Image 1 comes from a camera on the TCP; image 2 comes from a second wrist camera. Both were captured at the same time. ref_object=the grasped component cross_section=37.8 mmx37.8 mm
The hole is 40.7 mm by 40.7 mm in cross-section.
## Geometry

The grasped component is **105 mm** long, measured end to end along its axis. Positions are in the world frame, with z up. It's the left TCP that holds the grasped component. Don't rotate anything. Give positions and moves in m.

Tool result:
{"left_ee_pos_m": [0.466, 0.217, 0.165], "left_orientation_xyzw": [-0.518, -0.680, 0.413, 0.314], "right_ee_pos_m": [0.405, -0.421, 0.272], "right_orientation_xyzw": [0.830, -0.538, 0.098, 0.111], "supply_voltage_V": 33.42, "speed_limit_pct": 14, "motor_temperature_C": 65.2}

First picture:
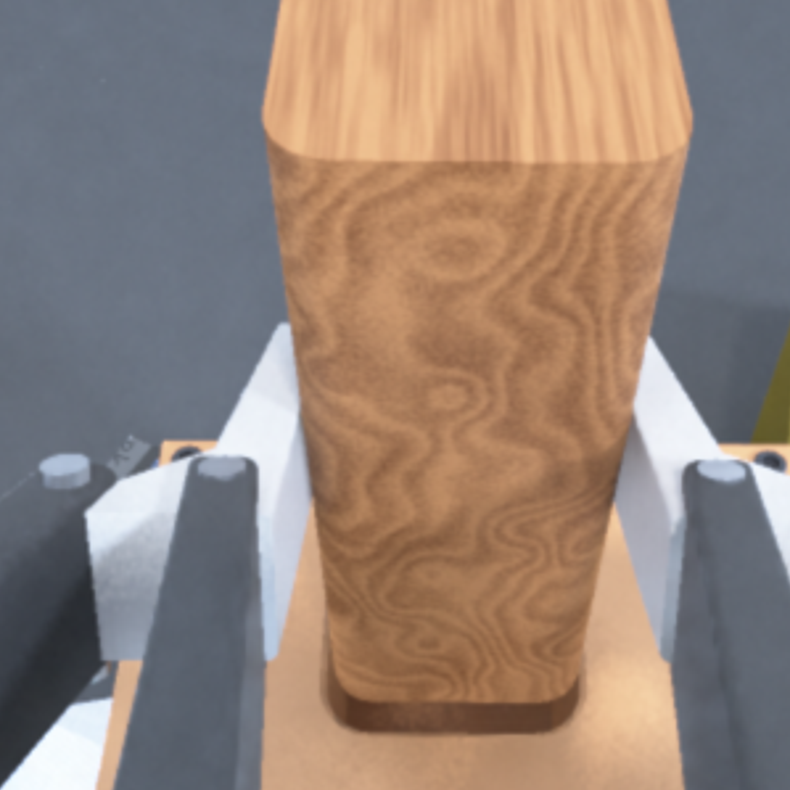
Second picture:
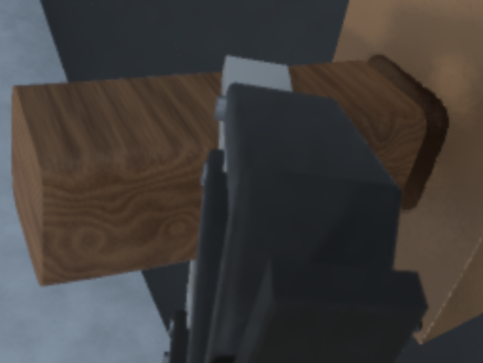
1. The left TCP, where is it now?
[0.466, 0.217, 0.165]
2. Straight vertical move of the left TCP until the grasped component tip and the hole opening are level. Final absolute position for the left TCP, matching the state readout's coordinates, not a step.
[0.466, 0.217, 0.158]
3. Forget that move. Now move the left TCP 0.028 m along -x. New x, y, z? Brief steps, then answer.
Now at [0.466, 0.217, 0.165]
Move by [-0.028, 0.000, 0.000]
x: 0.466 - 0.028 = 0.438
y: 0.217 + 0.000 = 0.217
z: 0.165 + 0.000 = 0.165
Answer: [0.438, 0.217, 0.165]
